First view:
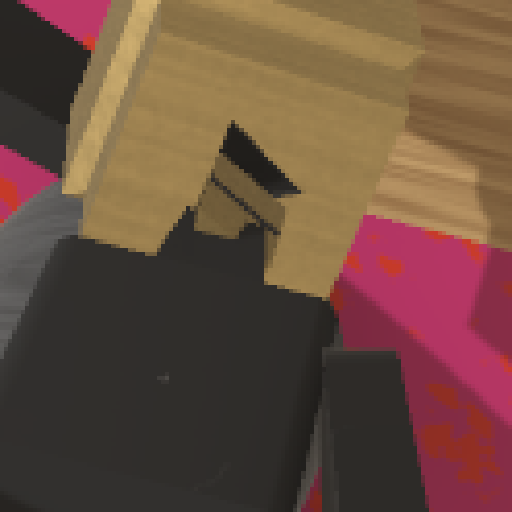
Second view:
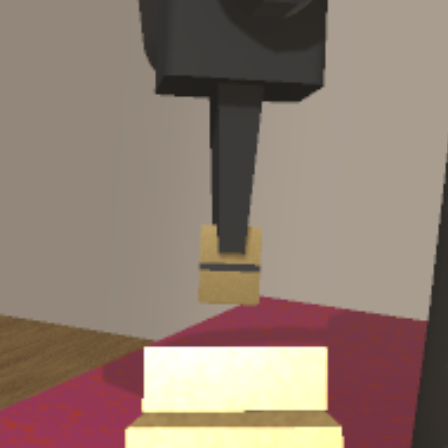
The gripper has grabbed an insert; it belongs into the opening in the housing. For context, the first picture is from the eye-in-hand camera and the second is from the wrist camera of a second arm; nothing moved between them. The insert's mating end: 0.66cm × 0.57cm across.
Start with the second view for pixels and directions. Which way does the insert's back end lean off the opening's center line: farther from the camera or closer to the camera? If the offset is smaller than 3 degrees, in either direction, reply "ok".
closer

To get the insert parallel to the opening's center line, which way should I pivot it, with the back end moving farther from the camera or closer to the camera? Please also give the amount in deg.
10 degrees farther

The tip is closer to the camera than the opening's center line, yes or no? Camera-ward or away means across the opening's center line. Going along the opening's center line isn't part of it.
yes

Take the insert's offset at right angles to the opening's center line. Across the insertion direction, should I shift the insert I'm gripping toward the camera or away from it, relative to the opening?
I should shift it away from the camera.

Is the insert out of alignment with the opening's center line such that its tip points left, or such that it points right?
left

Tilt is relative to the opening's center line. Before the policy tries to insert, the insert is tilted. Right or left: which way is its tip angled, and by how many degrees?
Left, 2 degrees

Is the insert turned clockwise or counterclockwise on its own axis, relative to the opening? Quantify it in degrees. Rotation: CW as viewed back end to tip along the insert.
9 degrees counterclockwise
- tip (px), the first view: (236, 195)
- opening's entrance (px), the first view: (243, 175)
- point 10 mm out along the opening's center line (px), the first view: (245, 246)
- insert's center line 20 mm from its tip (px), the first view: (185, 347)
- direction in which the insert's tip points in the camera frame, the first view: [0.14, -0.32, 0.94]
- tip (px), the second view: (226, 303)
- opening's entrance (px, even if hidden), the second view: (238, 355)
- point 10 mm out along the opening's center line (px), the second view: (238, 265)
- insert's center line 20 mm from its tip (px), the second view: (234, 121)
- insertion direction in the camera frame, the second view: [0.01, 0.98, -0.20]
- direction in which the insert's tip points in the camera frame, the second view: [-0.04, 1.00, -0.03]
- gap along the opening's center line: 6 mm
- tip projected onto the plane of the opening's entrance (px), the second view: (226, 355)
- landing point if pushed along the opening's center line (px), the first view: (235, 156)
